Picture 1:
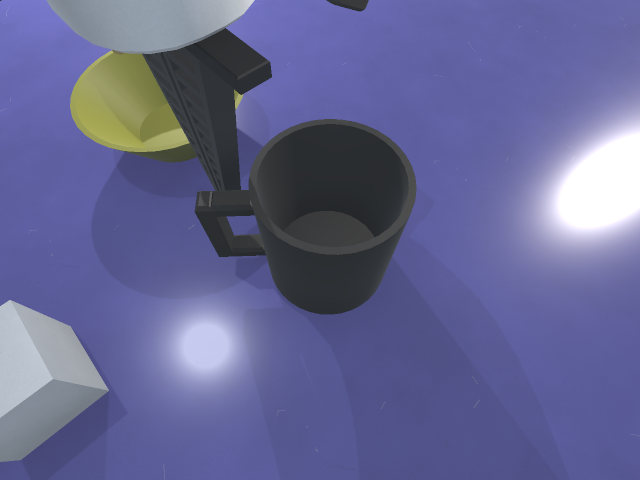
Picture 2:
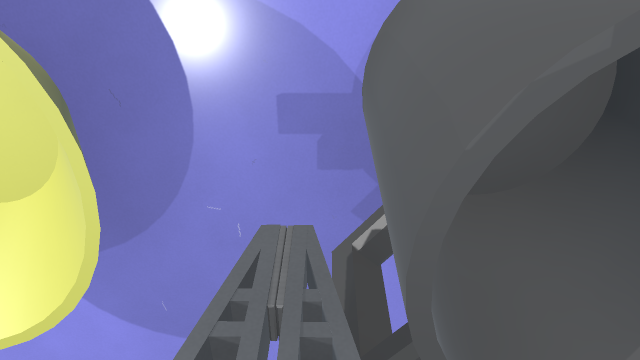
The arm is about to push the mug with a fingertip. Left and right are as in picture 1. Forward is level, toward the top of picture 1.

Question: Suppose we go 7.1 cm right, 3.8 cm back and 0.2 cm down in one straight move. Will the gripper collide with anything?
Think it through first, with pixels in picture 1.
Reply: Path of the gripper's tip: (228, 192) to (349, 251)
Height above the table: 4.0 cm to 3.8 cm
After 1.0 cm, a finger hits the mug at (255, 160).
Answer: Yes.
